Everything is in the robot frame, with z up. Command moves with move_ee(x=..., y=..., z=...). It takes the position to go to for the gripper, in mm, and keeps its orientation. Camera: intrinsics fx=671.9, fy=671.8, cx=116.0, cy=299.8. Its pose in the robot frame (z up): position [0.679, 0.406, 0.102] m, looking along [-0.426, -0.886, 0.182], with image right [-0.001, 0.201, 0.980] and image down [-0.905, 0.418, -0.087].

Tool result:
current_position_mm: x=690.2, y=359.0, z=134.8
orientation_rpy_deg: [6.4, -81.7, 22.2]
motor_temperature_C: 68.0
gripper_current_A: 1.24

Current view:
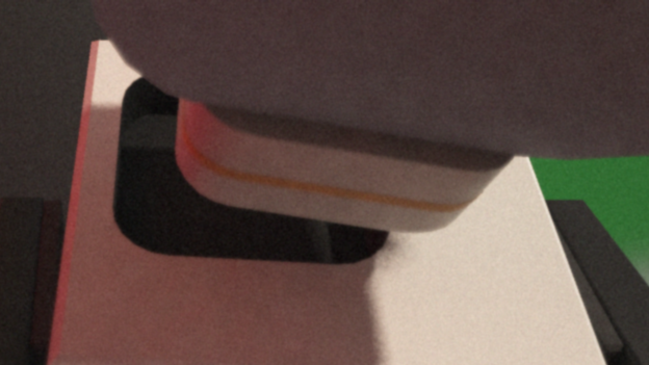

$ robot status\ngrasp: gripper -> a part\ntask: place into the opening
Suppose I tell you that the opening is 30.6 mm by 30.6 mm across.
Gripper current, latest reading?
1.24 A

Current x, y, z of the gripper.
x=690.2, y=359.0, z=134.8
